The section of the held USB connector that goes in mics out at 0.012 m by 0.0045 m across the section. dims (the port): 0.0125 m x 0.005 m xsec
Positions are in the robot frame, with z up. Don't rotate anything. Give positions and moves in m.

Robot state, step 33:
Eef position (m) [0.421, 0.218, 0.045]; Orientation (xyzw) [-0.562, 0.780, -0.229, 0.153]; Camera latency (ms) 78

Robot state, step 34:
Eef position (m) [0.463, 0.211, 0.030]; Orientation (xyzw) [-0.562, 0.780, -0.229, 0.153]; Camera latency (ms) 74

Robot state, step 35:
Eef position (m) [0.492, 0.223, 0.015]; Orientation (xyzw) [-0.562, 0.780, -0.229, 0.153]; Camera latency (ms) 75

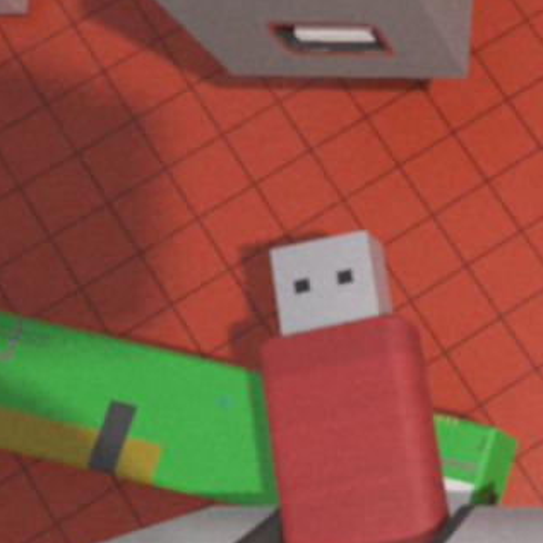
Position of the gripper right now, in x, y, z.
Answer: [0.492, 0.223, 0.015]
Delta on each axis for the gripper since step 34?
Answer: [0.029, 0.012, -0.015]
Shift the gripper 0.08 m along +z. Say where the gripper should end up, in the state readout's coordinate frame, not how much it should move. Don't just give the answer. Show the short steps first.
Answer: Now at [0.492, 0.223, 0.015]
Move by [0.000, 0.000, 0.080]
x: 0.492 + 0.000 = 0.492
y: 0.223 + 0.000 = 0.223
z: 0.015 + 0.080 = 0.095
So: [0.492, 0.223, 0.095]
